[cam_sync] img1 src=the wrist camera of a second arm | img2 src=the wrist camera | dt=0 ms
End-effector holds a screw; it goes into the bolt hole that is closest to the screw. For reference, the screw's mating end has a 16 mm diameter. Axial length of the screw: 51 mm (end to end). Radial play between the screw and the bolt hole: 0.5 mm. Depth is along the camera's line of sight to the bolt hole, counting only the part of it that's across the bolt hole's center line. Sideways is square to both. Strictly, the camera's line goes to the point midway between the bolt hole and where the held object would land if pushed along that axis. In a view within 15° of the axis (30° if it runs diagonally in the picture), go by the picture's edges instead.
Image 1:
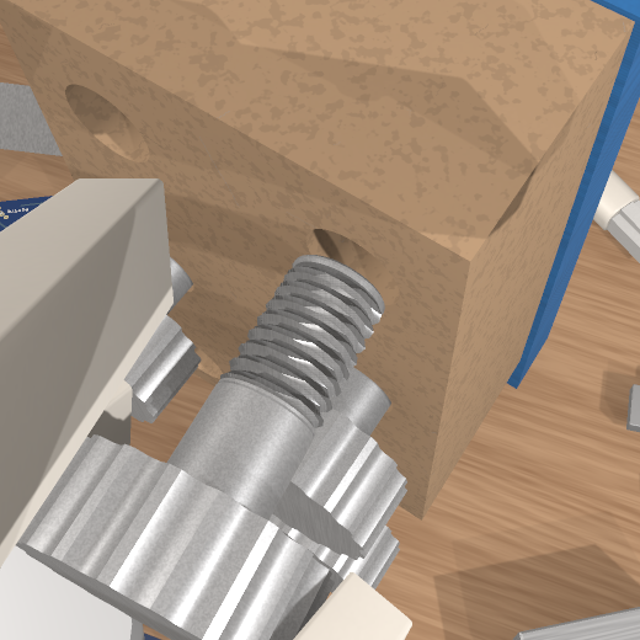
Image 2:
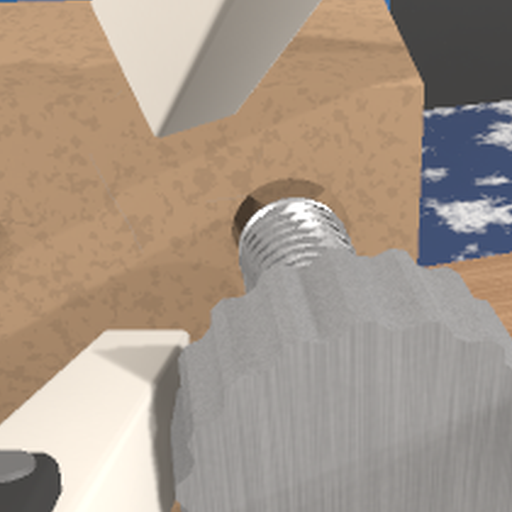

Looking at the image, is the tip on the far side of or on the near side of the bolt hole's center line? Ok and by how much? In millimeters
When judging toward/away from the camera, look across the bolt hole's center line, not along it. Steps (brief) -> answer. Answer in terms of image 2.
Image 2: tip at (292, 245), bolt hole at (291, 233)
Image 1: tip at (340, 284), bolt hole at (352, 268)
Let g be the gap along the axis, d the offset away from image 2's camera, and s the offset to the right in image 2
s ≈ 0.0 mm
In image 2 it looks 1.8 mm out along the axis: 0.45 g + 0.89 d = 1.8
In image 1 it looks 3.0 mm out along the axis: 0.92 g + 0.36 d - 0.13 s = 3.0
Solving: g = 3.1 mm, d = 0.5 mm
Answer: far side, 0.5 mm
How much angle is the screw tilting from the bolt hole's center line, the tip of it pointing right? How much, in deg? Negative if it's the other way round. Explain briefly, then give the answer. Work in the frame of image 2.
Tip at (292, 245)
50 mm back along its center line: (369, 475)
If it were straight, that would be at (314, 480)
The difference has a component of 55.5 px right
At about 10.01 px/mm, that's 55.5 / 10.01 = 5.5 mm
Its tail end leans asin(5.5 / 50) = 6° that way, so its tip points left
Answer: -6
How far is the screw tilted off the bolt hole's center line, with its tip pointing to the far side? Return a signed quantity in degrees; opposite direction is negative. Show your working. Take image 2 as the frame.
If it were straight, the screw would be seen about 28° from end-on
It's seen about 29° from end-on
Its tail end leans 29 - 28 = 1° to the far side, so its tip points to the near side
Answer: -1
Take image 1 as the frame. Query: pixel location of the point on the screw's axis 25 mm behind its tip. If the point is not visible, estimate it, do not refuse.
(254, 430)
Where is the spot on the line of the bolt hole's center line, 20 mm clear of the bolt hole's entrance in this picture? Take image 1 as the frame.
(272, 372)
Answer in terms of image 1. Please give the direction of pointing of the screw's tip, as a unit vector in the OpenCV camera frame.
[0.43, -0.76, 0.50]
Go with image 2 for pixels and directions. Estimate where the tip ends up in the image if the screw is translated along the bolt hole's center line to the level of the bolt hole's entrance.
(291, 235)
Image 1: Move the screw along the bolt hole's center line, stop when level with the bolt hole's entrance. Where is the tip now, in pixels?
(352, 269)
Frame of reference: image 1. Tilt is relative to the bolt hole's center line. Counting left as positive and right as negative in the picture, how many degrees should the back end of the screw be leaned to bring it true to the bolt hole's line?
6°
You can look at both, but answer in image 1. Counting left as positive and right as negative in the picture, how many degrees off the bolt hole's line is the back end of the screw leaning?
-6°
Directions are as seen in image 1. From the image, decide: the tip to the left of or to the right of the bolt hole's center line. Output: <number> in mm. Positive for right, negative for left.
0.1
